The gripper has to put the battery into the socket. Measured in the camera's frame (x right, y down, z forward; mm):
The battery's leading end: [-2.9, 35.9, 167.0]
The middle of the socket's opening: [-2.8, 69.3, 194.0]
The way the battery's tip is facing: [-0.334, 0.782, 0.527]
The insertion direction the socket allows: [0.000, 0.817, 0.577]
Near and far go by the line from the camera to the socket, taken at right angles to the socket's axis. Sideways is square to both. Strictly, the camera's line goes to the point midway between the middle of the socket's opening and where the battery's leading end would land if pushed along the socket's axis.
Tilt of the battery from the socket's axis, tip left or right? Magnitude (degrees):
19.5° left
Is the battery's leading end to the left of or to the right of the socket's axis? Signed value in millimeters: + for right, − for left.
-0.2
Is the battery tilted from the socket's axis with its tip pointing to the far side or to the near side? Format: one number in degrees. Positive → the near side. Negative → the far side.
0.8
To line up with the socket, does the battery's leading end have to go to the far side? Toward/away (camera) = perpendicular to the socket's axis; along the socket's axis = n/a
Yes
